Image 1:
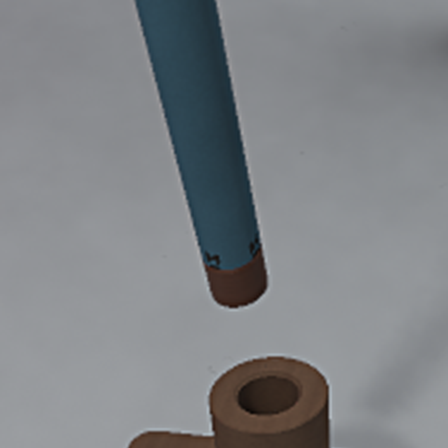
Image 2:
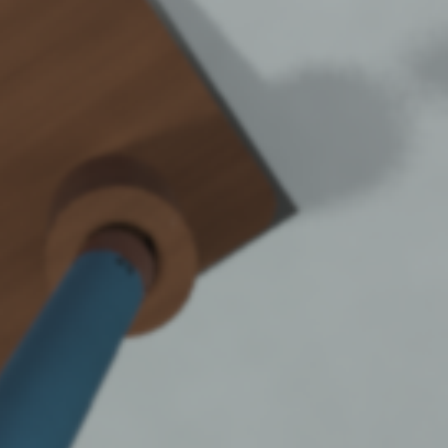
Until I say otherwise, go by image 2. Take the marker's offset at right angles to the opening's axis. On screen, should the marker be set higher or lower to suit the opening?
lower

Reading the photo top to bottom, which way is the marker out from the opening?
Toward the top

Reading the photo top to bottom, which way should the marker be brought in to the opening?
Toward the bottom

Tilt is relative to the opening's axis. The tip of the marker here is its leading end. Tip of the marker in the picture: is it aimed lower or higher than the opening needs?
higher

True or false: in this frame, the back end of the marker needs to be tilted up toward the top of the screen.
True

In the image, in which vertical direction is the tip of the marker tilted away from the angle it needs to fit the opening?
Up

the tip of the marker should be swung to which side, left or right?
left

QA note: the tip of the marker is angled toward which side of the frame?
Right

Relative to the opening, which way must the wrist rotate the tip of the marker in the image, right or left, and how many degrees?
Left, 11 degrees

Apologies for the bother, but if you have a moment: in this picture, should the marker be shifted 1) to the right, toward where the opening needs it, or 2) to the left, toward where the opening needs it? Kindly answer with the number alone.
1

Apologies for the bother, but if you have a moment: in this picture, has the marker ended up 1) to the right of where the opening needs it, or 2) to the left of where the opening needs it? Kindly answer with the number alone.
2

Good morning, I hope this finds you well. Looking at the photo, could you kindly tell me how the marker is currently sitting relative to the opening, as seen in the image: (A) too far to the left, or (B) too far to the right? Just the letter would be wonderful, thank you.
A
